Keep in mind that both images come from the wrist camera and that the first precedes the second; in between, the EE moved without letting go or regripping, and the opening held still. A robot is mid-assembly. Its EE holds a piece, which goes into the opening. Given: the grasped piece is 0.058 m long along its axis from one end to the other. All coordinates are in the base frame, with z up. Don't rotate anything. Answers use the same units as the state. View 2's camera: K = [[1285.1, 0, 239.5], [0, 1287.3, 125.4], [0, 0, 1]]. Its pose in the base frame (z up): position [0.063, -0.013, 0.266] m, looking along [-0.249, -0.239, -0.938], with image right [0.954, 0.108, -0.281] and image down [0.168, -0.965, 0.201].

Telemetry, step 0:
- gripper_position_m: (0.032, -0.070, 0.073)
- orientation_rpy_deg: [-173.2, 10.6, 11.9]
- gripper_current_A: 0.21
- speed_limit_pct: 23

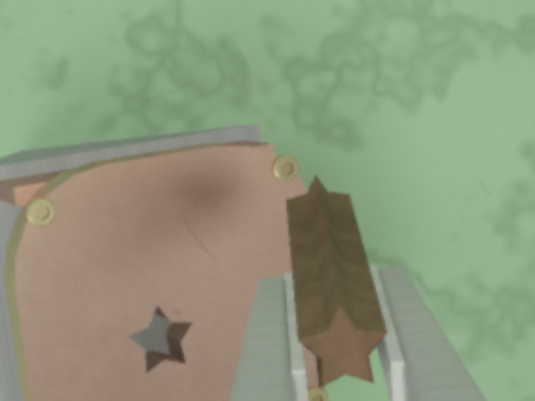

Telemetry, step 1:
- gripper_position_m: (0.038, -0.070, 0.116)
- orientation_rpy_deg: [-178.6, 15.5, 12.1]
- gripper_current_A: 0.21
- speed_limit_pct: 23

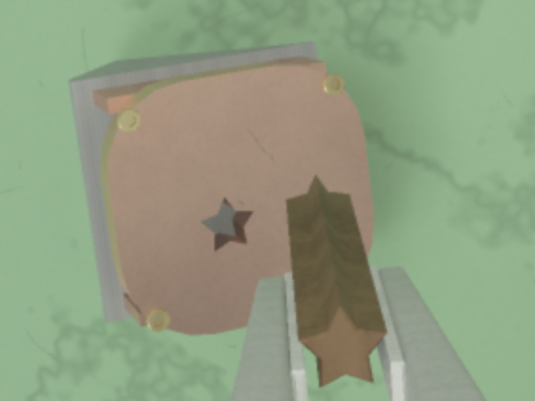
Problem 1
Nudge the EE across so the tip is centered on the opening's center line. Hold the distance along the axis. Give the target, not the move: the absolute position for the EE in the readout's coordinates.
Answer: (0.042, -0.084, 0.116)
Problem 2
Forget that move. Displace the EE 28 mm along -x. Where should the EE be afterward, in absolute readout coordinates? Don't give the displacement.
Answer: (0.010, -0.070, 0.116)
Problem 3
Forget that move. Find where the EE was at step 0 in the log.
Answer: (0.032, -0.070, 0.073)
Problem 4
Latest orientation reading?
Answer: [-178.6, 15.5, 12.1]
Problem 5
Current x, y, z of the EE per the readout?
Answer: (0.038, -0.070, 0.116)
